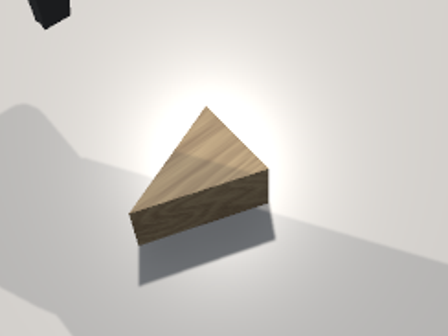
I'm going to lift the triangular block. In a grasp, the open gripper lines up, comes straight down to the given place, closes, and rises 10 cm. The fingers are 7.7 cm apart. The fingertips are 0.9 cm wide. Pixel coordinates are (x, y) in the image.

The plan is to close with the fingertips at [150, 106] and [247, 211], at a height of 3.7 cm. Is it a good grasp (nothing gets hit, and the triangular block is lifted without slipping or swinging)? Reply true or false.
false
